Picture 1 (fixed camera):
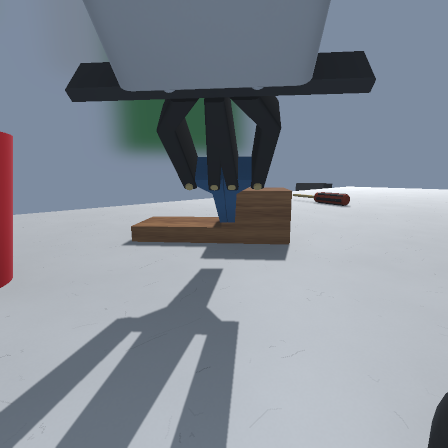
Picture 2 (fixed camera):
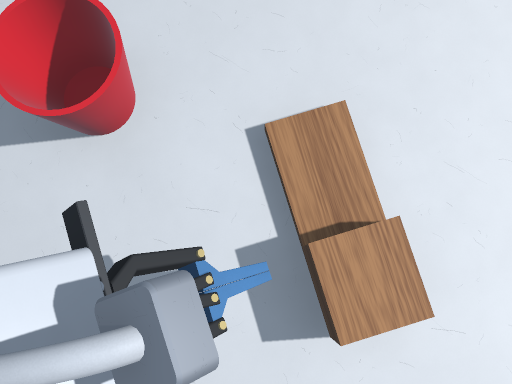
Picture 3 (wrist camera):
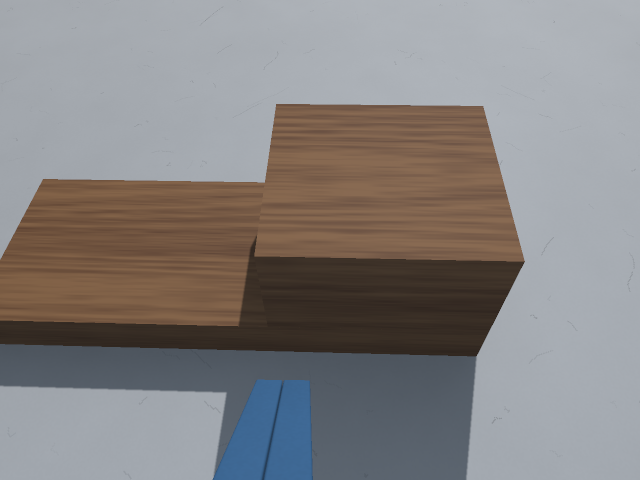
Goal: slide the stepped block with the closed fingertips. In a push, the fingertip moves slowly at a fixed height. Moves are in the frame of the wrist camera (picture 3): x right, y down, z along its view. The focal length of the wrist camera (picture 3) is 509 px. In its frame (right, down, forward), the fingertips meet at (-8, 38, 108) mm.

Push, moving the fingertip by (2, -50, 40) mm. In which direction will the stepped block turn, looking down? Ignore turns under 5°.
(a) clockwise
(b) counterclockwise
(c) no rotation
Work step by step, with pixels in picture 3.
The push goes from (283, 419) to (301, 199).
In picture 3, it goes mostly up.
The center of mass is at (302, 239). Projected to the push's height, it's at (300, 206).
The push's line passes through the center of mass.
Pushing up, through the center of mass, slides it with almost no turn.
Answer: c
